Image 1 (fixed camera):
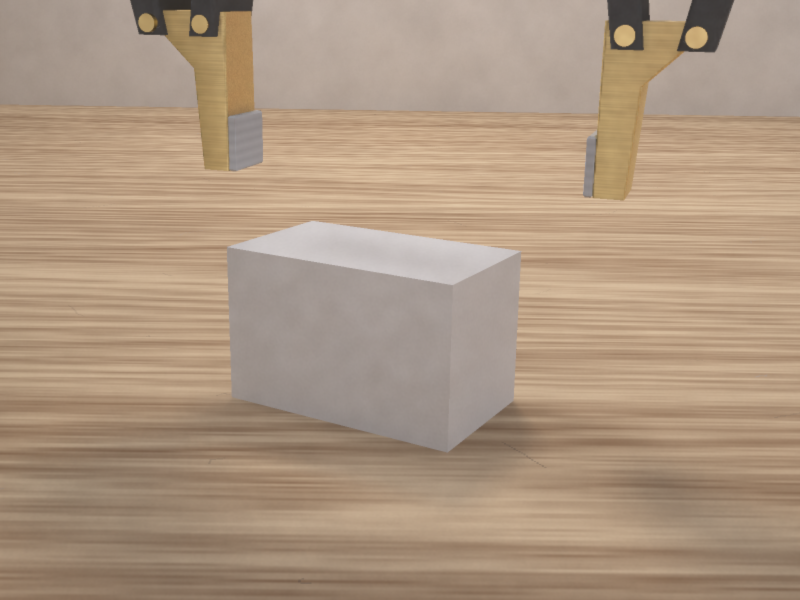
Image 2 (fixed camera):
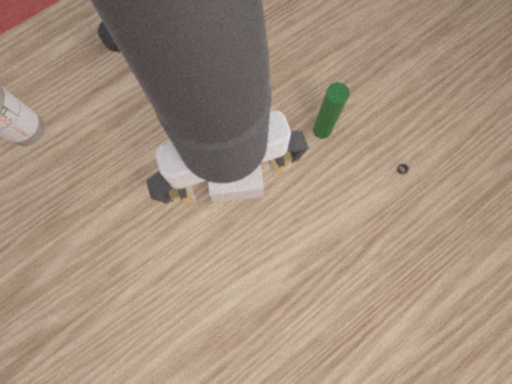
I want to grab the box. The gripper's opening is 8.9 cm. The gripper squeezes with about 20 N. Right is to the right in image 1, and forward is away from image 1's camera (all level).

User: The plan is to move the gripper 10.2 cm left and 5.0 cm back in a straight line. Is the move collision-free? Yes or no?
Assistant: No
